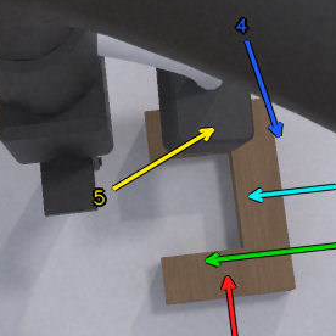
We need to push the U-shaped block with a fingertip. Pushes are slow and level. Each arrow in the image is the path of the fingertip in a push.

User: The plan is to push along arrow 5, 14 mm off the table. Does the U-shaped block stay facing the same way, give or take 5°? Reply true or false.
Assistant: false
